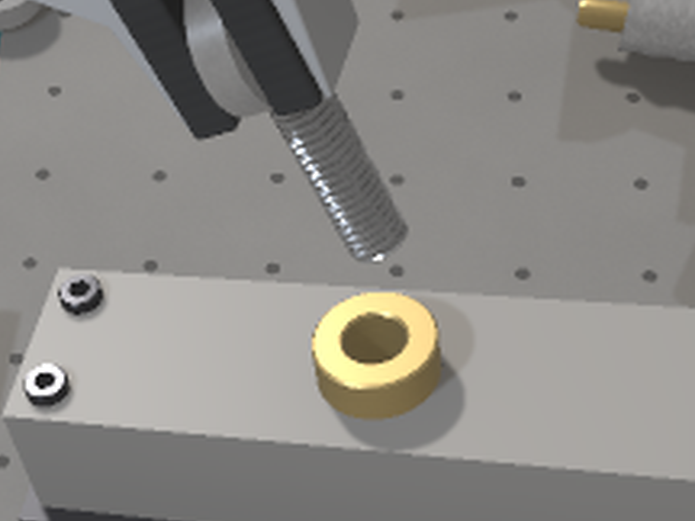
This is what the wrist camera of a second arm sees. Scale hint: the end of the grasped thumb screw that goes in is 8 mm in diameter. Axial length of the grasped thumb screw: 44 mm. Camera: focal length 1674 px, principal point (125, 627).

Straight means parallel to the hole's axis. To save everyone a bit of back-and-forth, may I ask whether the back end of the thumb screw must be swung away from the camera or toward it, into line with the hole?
Toward
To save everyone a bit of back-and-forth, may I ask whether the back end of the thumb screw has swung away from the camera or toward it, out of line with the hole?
Away
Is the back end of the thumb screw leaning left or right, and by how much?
Left, 18.4°
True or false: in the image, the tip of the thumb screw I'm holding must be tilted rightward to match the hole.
False
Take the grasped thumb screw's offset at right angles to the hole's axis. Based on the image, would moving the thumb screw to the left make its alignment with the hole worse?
No
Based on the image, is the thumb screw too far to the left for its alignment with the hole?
No
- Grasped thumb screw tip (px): (380, 242)
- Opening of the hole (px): (374, 337)
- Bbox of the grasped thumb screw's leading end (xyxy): [352, 220, 408, 264]
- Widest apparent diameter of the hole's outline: 65 px
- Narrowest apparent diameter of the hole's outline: 48 px
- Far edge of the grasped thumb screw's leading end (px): (379, 224)
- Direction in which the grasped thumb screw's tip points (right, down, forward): [0.51, 0.59, 0.63]
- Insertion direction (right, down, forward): [0.21, 0.52, 0.83]
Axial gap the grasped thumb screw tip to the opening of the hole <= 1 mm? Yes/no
No
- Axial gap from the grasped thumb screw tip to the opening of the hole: 1.83 cm
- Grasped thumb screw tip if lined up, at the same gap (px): (361, 241)
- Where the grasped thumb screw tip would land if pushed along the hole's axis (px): (391, 338)
